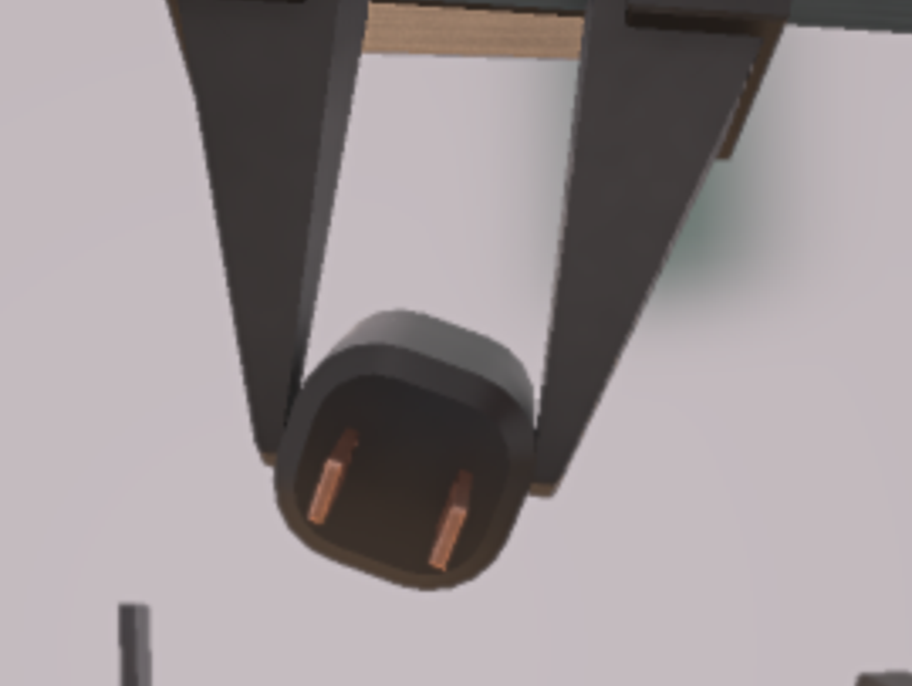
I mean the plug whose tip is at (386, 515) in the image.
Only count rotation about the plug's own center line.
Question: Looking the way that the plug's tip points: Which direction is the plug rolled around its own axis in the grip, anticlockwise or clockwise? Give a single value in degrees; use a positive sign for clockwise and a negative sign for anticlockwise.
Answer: -14
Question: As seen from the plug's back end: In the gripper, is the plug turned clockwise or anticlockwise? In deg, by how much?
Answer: 14 deg anticlockwise
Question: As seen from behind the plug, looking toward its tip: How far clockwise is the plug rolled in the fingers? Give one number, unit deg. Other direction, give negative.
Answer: -14
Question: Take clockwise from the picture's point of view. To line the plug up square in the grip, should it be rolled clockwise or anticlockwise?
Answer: Anticlockwise
